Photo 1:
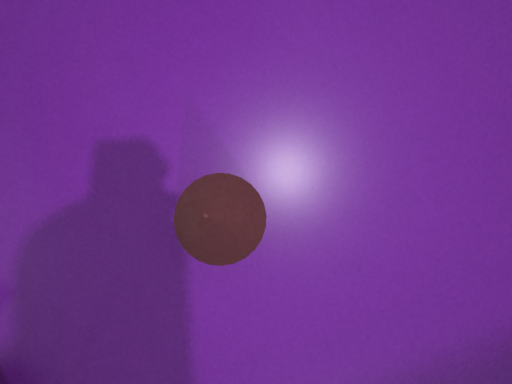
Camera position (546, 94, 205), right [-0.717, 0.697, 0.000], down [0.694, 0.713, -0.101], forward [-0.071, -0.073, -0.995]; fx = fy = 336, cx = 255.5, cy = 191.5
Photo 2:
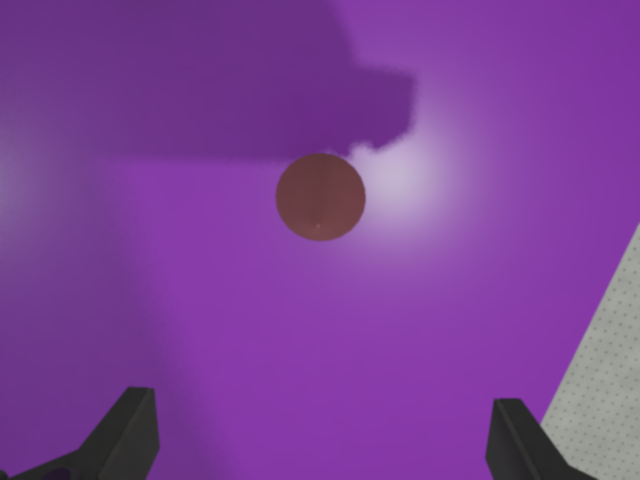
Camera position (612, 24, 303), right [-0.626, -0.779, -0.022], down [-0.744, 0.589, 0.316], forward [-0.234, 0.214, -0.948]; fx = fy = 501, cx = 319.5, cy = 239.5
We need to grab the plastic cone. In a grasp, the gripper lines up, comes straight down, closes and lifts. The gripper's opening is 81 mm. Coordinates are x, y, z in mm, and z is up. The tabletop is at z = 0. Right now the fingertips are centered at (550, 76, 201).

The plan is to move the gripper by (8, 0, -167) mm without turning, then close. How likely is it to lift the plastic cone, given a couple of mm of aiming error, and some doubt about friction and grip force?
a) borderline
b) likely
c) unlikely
b
